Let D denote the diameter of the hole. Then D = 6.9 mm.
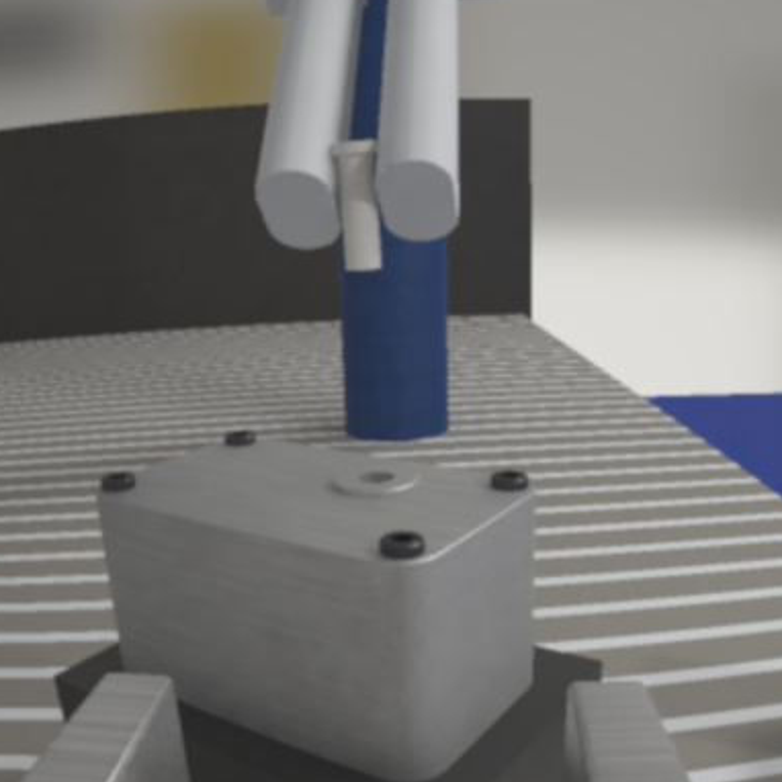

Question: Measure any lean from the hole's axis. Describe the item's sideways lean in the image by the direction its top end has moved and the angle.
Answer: Left, 2°
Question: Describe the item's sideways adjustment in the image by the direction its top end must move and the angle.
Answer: Right, 2°
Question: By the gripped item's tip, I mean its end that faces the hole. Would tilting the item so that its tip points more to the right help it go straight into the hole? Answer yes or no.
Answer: no
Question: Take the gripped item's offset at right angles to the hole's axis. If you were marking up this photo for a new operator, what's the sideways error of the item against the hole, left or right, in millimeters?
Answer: Left, 0.8 mm
